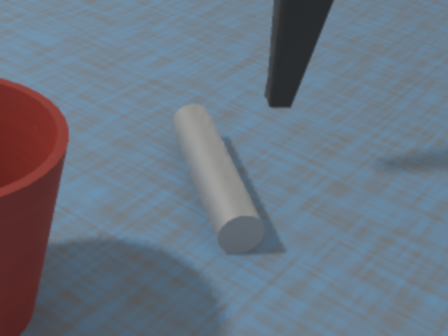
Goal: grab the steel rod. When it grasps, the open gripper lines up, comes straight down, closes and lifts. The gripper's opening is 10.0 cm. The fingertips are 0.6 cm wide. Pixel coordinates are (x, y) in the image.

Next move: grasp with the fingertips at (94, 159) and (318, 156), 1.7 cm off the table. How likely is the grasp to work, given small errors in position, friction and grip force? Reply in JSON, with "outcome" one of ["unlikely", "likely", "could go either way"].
{"outcome": "unlikely"}
